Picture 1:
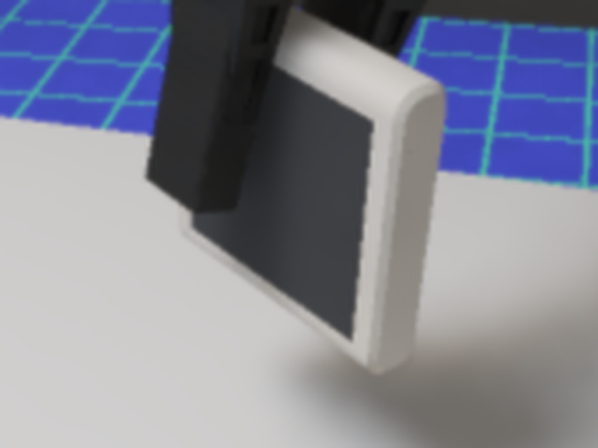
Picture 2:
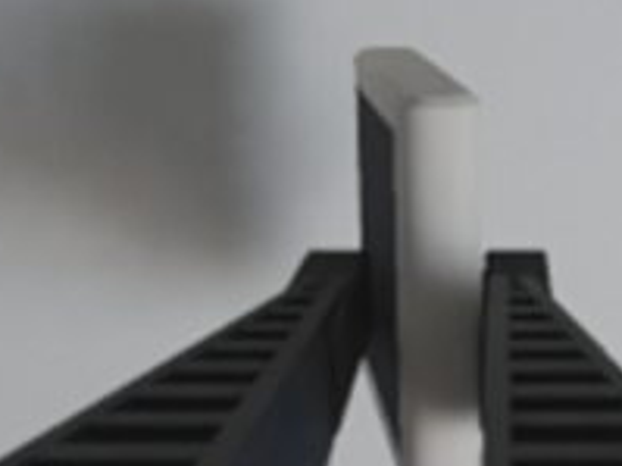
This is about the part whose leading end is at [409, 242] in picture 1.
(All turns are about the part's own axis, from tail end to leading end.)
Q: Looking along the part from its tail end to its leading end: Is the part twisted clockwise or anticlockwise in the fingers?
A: Clockwise
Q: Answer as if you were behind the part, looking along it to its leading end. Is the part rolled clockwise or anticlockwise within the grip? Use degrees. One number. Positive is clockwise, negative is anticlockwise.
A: 14
